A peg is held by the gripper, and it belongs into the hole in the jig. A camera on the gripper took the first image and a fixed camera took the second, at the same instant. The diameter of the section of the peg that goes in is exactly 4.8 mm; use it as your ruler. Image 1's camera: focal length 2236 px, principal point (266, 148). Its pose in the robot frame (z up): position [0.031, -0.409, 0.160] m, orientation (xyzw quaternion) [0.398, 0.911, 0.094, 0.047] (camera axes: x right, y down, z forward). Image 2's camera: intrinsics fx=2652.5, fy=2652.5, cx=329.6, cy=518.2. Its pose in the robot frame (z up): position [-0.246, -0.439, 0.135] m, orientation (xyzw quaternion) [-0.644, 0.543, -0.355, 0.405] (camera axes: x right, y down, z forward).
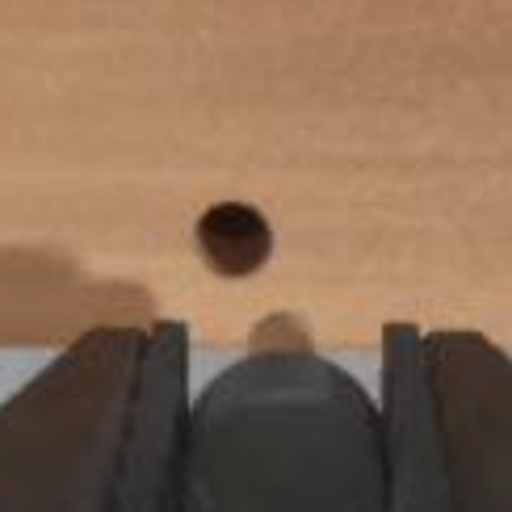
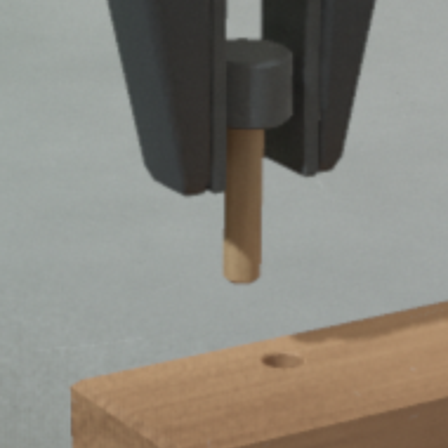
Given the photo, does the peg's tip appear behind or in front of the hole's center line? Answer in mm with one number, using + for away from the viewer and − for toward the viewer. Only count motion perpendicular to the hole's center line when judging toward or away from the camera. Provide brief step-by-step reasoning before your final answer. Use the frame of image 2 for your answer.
Image 2: tip at (241, 279), hole at (283, 359)
Image 1: tip at (283, 345), hole at (230, 240)
Let g be the gap along the axis, d the offset away from image 2's camera, and s the offset to the right in image 2
s ≈ -5.3 mm
In image 2 it looks 10.0 mm out along the axis: 0.93 g + 0.36 d = 10.0
In image 1 it looks 6.3 mm out along the axis: 0.25 g + 0.87 d - 0.43 s = 6.3
Solving: g = 10.1 mm, d = 1.7 mm
So: +1.7

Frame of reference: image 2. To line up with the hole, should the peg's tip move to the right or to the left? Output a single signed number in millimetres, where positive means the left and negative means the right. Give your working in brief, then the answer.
Tip at (241, 279), hole at (283, 359)
Gap along the axis ≈ 10.1 mm
Pushed straight in, it lands at (241, 354)
Its miss has a component of 41.9 px to the left
Scale that way ≈ 7.92 px/mm
Offset = 41.9 / 7.92 = 5.3 mm
So: -5.3

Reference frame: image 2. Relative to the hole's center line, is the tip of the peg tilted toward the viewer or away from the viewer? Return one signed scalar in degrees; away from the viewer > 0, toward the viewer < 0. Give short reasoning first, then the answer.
If it were straight, the peg would be seen about 70° from end-on
It's seen about 69° from end-on
Its back end leans 70 - 69 = 1° toward the viewer, so its tip points away from the viewer
So: +1
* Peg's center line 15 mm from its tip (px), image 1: (283, 414)
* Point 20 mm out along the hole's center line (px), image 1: (222, 325)
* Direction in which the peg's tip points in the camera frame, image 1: [0.01, -0.18, 0.98]
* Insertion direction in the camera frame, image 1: [0.01, -0.21, 0.98]
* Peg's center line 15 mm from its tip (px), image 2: (243, 164)
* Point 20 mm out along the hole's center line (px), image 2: (285, 208)
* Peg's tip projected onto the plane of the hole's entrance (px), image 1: (283, 301)

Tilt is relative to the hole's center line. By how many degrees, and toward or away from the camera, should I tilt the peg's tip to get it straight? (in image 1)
2 degrees, toward the camera.

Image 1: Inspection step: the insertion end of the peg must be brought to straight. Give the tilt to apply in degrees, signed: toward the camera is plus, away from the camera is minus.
2°
